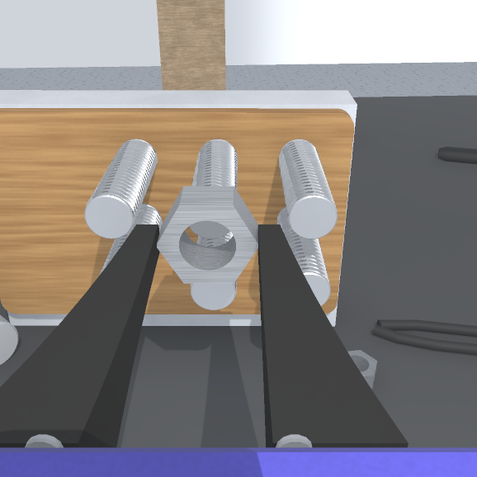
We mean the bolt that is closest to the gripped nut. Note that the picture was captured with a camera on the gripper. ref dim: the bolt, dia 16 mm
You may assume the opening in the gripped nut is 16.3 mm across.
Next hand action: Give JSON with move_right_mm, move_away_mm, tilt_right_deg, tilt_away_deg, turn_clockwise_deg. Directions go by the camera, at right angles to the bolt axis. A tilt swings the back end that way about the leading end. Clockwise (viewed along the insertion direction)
{"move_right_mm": 0.0, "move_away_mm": 0.0, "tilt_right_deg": 0, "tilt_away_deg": 0, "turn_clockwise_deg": 0}
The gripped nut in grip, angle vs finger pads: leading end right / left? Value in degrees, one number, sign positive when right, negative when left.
0
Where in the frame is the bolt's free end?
(210, 218)
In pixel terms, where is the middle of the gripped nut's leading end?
(210, 223)
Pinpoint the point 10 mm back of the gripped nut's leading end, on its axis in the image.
(208, 239)
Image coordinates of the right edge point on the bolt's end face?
(233, 220)
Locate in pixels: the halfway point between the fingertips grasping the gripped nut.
(208, 235)
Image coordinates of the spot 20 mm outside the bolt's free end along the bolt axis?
(207, 250)
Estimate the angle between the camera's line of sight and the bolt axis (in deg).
27 degrees
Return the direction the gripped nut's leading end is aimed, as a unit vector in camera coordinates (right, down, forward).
[0.00, -0.48, 0.88]
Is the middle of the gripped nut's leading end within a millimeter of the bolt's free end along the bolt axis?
no
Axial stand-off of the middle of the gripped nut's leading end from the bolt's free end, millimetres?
3.9 mm
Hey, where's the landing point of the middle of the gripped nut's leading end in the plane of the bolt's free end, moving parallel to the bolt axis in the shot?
(210, 218)
